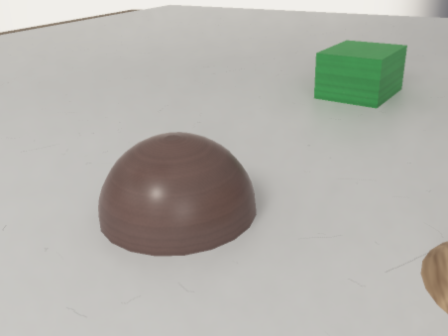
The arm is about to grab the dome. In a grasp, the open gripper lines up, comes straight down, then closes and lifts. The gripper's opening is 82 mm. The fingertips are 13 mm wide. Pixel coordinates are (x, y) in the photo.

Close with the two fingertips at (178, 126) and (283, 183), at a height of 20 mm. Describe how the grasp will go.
It slips out as the fingers close.
